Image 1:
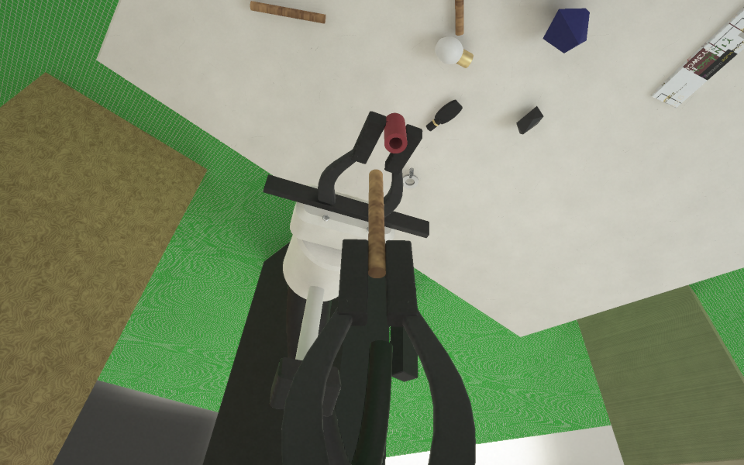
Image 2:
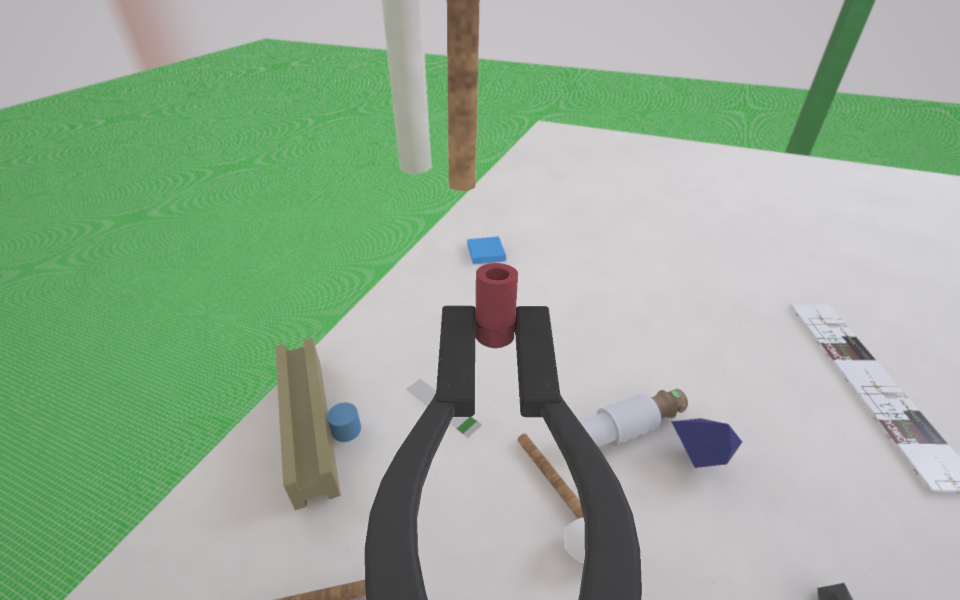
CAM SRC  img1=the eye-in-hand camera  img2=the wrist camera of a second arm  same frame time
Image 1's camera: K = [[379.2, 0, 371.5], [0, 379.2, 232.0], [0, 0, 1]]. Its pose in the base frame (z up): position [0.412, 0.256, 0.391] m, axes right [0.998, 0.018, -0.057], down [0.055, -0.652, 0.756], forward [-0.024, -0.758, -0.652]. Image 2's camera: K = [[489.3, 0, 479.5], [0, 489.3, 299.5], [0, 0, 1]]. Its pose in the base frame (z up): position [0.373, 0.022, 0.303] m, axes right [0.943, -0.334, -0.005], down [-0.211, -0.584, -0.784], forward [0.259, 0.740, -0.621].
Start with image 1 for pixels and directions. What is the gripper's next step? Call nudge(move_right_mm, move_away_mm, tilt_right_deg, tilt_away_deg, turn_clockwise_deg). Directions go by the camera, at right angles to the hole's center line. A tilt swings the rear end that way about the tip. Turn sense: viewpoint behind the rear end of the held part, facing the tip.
nudge(10.8, 0.0, -1, -1, 0)
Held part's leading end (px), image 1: [375, 174]
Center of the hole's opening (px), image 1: [395, 143]
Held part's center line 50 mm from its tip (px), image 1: [376, 250]
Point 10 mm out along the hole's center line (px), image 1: [396, 153]
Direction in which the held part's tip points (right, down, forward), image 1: [0.00, -0.72, 0.70]
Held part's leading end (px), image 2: [462, 185]
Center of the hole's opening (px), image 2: [497, 273]
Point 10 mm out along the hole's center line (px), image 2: [498, 242]
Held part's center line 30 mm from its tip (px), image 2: [462, 55]
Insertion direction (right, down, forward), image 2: [-0.01, 0.84, 0.55]
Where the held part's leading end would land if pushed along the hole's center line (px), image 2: [463, 280]
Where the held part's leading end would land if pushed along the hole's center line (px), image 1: [376, 144]
